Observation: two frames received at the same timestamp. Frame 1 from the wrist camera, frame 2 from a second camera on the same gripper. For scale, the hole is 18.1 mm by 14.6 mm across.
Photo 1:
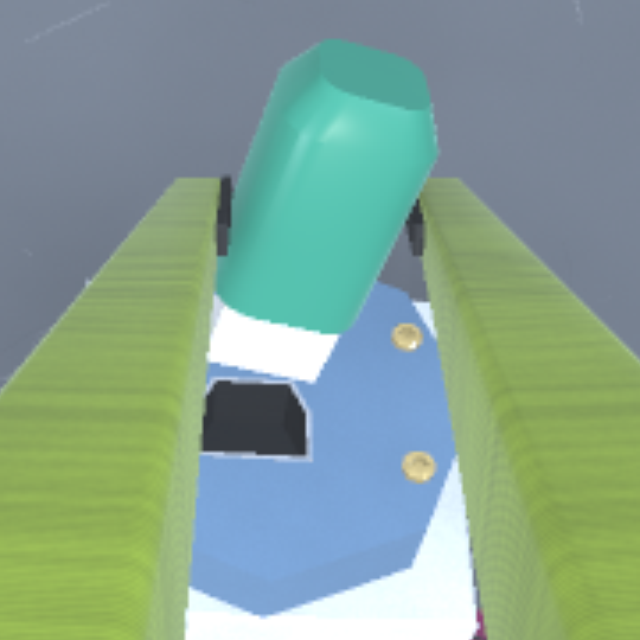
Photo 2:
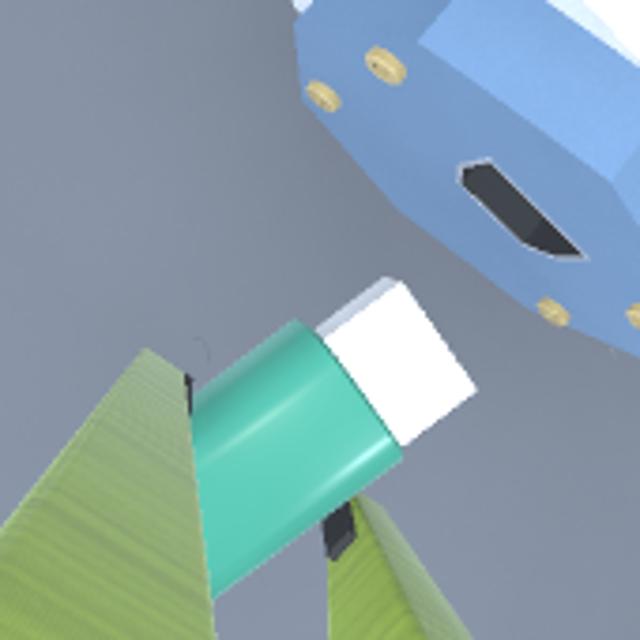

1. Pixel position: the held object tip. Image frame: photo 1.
(258, 339)

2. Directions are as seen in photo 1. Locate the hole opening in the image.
(252, 417)

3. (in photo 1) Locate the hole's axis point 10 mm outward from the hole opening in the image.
(257, 382)

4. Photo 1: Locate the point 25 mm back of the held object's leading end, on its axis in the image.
(311, 219)

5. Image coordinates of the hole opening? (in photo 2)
(514, 211)

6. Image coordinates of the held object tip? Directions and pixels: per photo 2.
(425, 329)

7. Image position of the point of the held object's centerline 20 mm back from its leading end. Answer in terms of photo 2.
(305, 419)

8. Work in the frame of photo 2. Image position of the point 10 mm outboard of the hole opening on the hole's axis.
(470, 267)

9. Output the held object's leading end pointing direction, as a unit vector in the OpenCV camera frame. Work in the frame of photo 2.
[0.80, -0.60, -0.03]

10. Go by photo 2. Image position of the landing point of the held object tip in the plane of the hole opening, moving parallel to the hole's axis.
(516, 215)

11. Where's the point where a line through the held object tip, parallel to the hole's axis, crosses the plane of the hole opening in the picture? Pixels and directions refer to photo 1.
(248, 414)

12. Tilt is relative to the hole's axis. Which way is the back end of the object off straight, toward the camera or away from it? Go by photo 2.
Away from the camera, by 3°.

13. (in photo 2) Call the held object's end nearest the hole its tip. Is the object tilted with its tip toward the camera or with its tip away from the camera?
It's tilted 3° with its tip toward the camera.

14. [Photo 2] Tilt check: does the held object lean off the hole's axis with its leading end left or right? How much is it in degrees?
14° right

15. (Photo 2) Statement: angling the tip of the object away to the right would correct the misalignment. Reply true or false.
false

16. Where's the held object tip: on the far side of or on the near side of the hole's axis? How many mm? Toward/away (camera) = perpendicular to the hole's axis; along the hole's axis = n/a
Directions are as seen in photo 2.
0.8 mm to the far side

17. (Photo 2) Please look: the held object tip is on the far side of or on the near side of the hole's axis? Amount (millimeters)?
0.8 mm to the far side

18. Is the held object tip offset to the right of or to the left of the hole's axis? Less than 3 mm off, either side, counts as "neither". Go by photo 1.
neither
